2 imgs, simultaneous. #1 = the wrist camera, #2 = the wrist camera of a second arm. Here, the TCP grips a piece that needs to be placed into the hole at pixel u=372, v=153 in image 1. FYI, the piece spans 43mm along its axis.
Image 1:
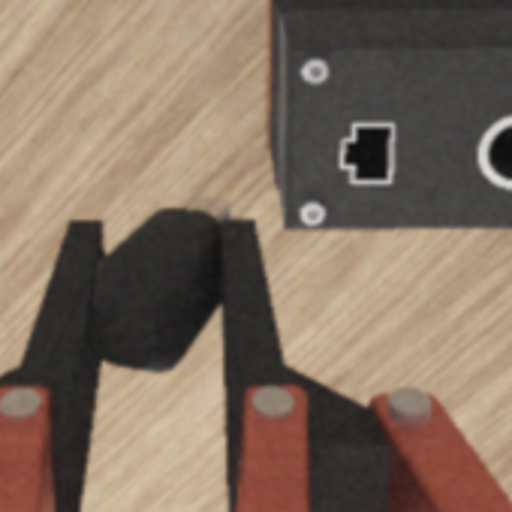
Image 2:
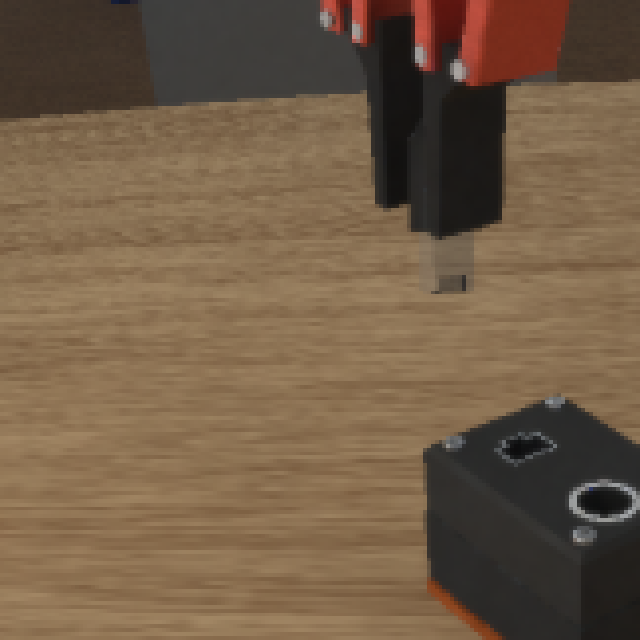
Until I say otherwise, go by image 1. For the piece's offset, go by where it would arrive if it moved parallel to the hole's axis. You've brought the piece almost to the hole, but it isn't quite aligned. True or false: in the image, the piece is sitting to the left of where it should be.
True
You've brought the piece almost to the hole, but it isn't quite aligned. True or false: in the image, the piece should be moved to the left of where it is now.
False
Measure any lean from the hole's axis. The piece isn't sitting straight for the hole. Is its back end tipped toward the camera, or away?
Toward
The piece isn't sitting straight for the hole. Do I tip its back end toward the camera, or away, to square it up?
Away
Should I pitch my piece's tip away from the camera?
No.
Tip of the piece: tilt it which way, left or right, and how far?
14° to the left
